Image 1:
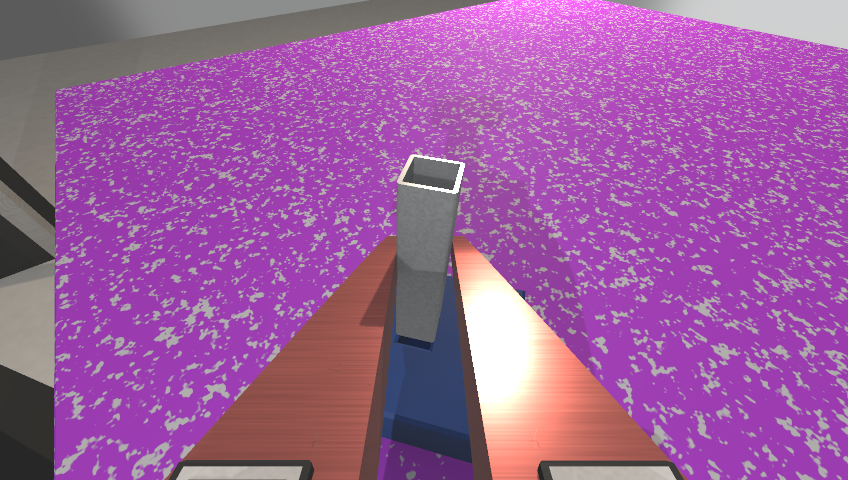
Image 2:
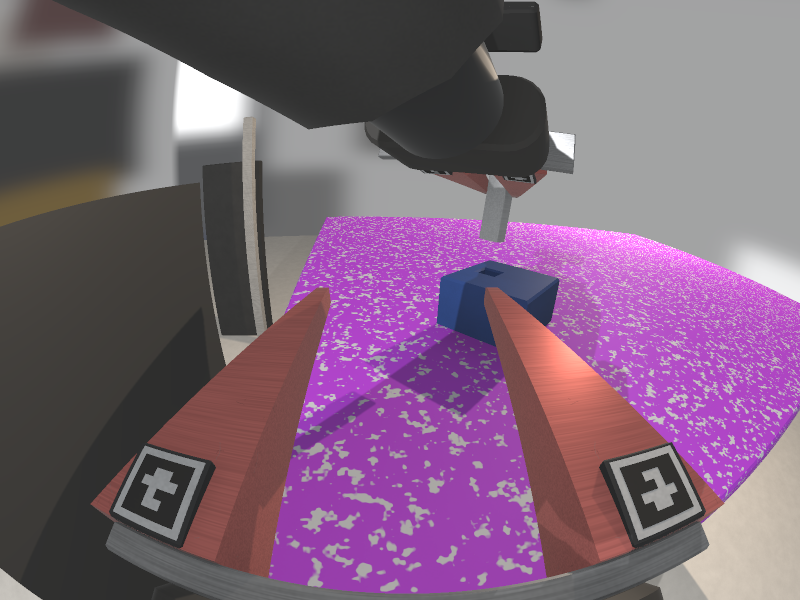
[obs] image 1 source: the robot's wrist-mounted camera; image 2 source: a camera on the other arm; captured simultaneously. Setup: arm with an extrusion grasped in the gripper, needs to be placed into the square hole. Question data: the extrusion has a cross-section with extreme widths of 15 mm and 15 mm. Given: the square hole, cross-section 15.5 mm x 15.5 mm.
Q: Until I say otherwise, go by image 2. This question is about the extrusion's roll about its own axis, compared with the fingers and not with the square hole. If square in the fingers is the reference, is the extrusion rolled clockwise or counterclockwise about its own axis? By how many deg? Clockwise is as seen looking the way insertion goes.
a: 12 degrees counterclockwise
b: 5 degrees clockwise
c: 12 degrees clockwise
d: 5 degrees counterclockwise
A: c

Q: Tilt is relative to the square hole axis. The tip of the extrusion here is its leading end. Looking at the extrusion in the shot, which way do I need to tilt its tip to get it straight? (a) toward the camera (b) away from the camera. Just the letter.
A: b

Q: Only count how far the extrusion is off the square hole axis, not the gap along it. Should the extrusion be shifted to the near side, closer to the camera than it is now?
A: No

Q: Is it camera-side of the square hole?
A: Yes.

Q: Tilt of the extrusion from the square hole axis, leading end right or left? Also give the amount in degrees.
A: Left, 4 degrees
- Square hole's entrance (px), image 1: (417, 330)
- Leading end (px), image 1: (419, 322)
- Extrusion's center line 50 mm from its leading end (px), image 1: (427, 225)
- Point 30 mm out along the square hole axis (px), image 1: (416, 294)
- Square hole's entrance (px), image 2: (489, 271)
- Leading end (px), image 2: (491, 239)
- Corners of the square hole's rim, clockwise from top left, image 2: (476, 271), (485, 267), (502, 272), (493, 276)
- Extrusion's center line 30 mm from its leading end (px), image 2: (498, 200)
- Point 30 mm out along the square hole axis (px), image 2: (493, 234)
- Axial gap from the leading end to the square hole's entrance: 0.0280 m
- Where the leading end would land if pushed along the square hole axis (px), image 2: (487, 275)
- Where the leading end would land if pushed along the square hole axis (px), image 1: (419, 353)
